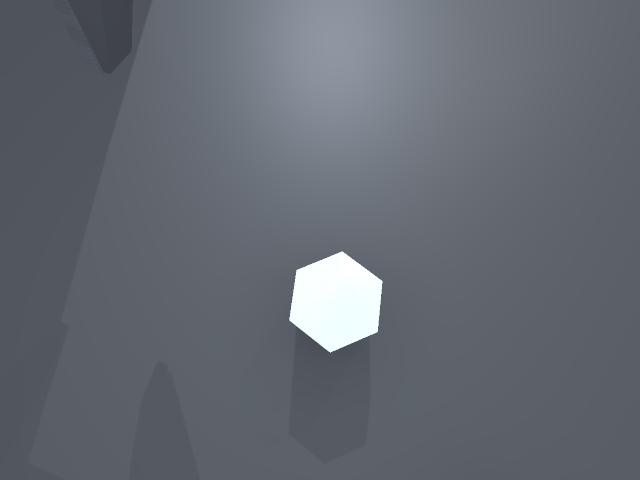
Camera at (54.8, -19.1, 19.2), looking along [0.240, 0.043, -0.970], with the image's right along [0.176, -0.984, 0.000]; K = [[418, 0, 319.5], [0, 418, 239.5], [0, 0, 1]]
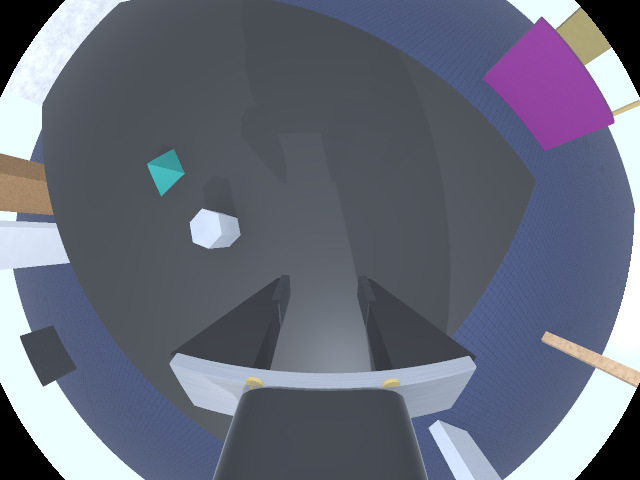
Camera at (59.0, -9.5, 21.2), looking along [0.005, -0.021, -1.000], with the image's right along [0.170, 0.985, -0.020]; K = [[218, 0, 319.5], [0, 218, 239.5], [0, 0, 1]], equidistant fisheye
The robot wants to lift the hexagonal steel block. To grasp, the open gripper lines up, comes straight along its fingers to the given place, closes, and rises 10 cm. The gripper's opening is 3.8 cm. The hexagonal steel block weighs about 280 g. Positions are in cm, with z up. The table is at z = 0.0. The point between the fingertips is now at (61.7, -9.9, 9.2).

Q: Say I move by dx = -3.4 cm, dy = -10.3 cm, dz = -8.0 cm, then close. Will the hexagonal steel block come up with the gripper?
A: No.

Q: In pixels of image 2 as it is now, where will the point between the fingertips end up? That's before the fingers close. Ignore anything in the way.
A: (216, 249)

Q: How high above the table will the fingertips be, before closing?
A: 1.2 cm

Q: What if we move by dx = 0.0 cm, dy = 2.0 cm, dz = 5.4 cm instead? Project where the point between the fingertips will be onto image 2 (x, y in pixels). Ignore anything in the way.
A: (385, 310)

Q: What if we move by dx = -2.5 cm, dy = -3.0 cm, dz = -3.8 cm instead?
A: (278, 248)

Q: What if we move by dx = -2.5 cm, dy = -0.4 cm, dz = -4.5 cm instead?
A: (313, 241)

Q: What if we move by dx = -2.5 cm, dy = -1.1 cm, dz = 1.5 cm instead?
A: (292, 246)

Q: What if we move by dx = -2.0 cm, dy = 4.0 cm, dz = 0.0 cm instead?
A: (387, 238)

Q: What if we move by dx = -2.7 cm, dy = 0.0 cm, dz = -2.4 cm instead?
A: (317, 238)

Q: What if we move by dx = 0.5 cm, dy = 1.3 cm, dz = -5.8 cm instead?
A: (340, 274)
